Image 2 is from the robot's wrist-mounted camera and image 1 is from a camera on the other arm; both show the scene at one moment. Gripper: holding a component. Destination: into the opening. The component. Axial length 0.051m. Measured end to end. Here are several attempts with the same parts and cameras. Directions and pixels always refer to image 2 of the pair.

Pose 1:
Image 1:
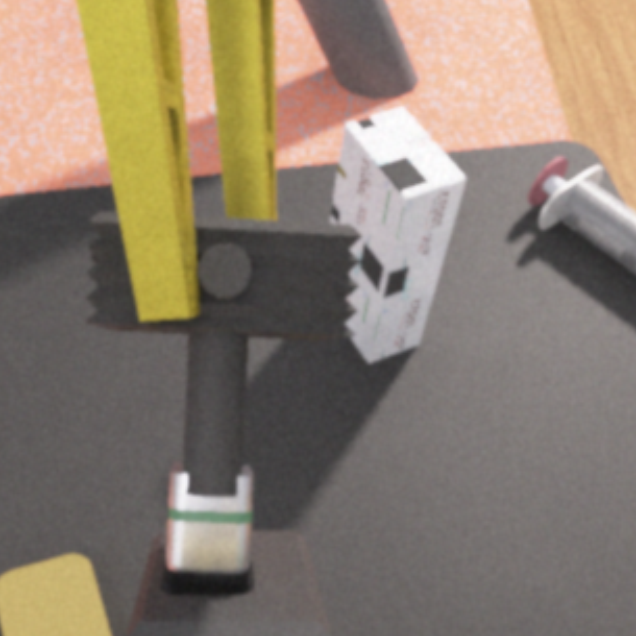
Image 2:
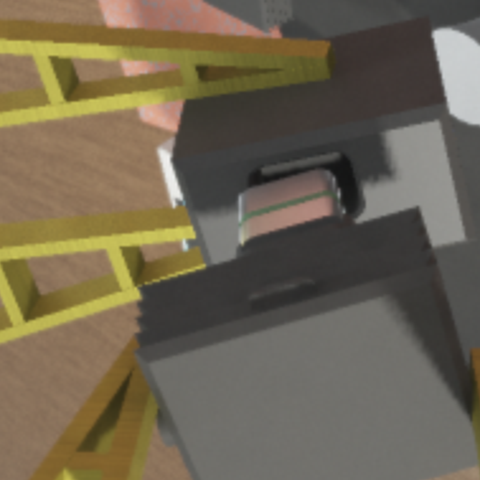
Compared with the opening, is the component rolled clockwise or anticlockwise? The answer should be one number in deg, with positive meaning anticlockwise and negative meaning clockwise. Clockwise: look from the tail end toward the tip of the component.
+1.9
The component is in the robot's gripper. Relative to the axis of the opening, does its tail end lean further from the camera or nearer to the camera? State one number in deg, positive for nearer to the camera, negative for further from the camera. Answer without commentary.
-1.2
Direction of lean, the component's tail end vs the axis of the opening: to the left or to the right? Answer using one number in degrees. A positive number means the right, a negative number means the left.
+6.1
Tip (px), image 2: (292, 206)
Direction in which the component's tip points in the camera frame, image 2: [-0.09, -0.44, 0.89]

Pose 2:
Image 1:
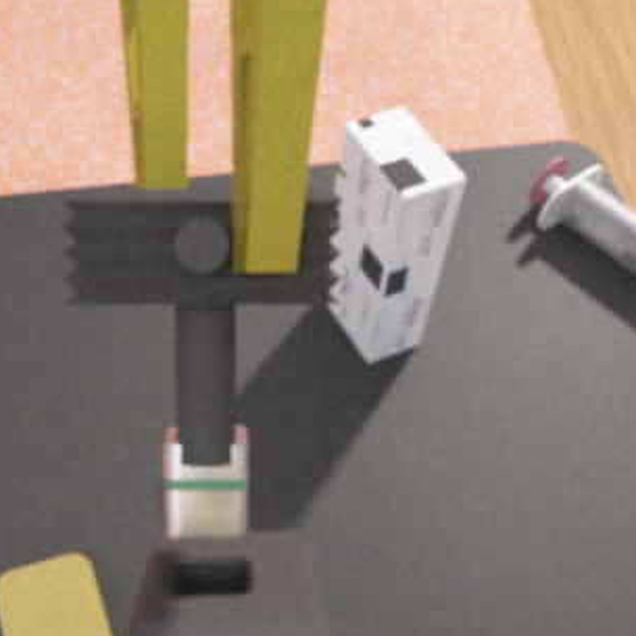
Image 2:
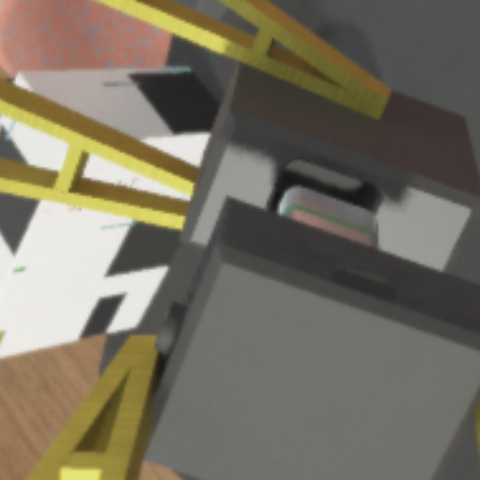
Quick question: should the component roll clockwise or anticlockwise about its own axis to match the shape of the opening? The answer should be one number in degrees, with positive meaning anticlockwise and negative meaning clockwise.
0.0
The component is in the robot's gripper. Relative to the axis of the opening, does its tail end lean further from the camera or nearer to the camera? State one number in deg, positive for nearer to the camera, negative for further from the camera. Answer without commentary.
+0.1
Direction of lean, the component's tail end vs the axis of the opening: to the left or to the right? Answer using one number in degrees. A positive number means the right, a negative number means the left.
-0.2
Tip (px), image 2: (323, 226)
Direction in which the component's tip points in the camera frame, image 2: [0.03, -0.34, 0.94]
